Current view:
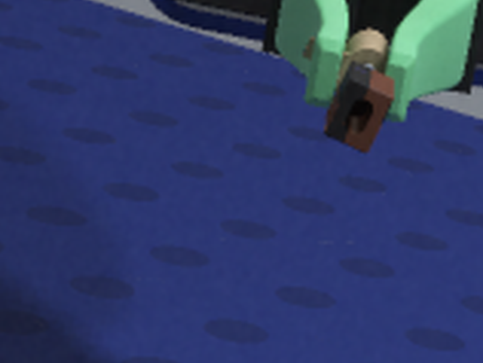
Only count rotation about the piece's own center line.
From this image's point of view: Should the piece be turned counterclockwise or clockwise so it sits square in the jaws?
Counterclockwise

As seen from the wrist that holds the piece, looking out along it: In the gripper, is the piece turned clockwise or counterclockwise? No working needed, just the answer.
Counterclockwise
